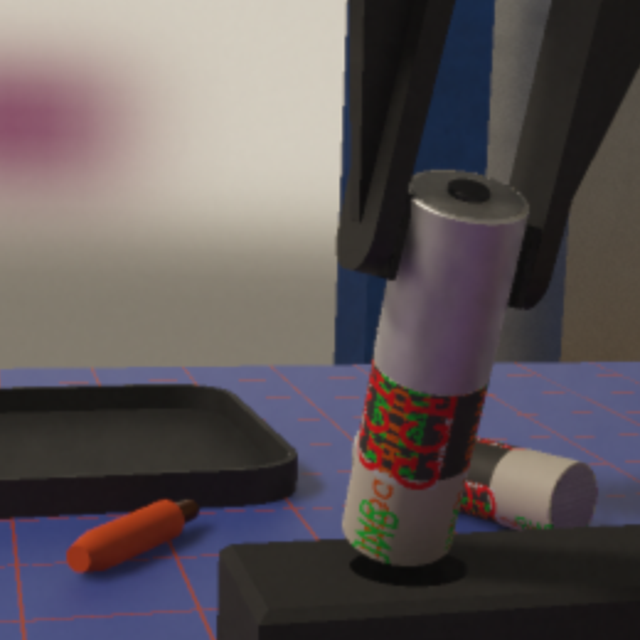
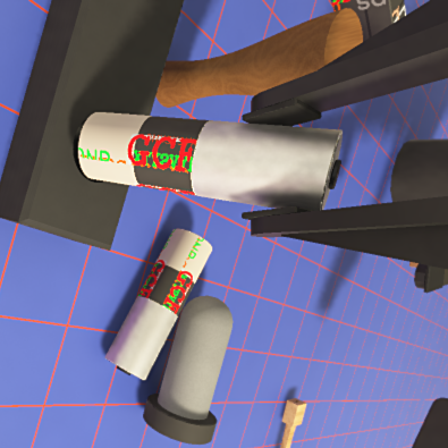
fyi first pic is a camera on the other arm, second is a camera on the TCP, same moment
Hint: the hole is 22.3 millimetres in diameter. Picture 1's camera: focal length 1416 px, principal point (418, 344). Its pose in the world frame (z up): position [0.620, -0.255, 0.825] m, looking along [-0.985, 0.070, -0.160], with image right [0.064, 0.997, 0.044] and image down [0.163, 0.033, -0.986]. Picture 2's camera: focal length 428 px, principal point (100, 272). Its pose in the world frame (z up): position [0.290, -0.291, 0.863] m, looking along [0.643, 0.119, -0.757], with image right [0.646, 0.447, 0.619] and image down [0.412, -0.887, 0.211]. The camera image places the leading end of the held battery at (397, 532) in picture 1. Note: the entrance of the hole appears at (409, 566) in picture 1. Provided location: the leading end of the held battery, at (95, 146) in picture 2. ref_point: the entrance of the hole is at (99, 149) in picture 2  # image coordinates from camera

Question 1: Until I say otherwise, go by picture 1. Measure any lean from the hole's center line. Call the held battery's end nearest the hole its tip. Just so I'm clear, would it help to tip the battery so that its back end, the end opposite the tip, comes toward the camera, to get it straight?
No

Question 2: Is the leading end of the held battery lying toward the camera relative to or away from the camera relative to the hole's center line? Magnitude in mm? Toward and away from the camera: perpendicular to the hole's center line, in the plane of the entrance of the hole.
5.0 mm away

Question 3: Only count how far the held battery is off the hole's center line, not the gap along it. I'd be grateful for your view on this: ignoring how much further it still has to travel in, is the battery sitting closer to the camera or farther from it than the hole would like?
farther
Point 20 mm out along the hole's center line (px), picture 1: (414, 462)
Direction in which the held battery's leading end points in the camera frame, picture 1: [-0.17, 0.86, 0.48]
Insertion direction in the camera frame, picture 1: [-0.04, 0.99, 0.16]
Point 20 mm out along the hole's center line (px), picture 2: (139, 149)
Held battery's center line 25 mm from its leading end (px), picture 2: (166, 154)
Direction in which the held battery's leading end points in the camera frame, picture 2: [-0.85, -0.24, 0.47]
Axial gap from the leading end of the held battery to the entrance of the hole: 5.1 mm
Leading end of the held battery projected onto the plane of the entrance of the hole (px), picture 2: (86, 146)
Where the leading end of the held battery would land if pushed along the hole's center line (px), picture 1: (395, 558)

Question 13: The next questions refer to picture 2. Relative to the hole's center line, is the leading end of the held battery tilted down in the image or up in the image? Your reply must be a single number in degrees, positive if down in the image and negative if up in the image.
-6

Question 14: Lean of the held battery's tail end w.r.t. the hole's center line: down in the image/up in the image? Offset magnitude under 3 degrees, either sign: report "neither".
Down

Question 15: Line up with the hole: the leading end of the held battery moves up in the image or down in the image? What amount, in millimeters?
1.2 mm down

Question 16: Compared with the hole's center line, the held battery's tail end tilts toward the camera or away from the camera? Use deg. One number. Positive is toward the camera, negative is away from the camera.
-20

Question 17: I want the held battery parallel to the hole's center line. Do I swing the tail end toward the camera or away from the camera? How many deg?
20 degrees toward
